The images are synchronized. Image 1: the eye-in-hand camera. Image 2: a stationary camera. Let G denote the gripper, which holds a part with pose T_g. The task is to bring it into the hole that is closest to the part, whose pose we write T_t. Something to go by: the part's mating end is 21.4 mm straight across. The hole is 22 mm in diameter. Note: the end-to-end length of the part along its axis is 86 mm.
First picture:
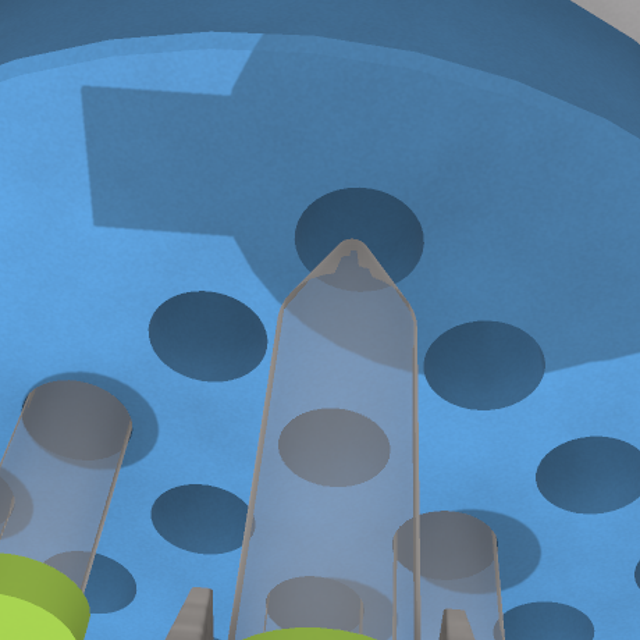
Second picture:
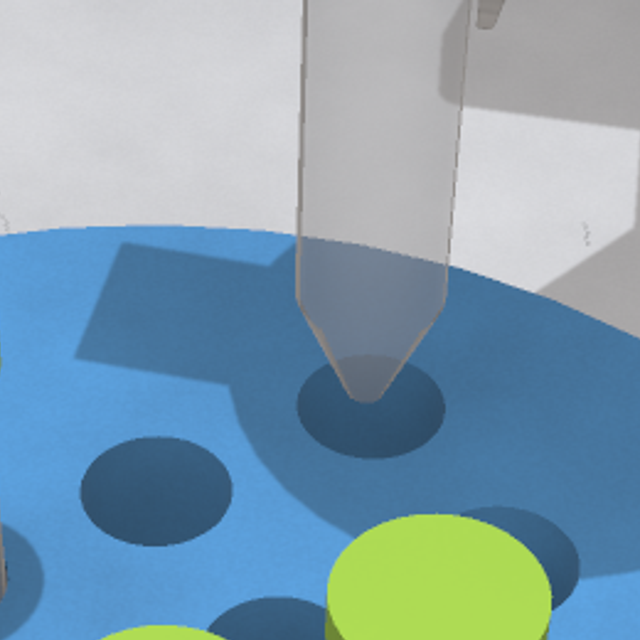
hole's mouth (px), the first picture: (359, 241)
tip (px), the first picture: (352, 251)
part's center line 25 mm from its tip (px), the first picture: (345, 353)
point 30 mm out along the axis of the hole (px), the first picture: (351, 363)
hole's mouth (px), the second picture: (370, 406)
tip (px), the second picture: (365, 390)
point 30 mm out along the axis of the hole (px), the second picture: (380, 249)
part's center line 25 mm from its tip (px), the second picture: (372, 259)
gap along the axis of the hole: 3 mm
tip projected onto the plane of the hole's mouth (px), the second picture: (364, 405)
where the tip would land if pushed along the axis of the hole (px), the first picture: (353, 241)

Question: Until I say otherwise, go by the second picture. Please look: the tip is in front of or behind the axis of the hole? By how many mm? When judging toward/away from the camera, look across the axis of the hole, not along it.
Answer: 0 mm

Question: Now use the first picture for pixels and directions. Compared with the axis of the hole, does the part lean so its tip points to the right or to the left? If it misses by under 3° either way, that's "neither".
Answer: neither
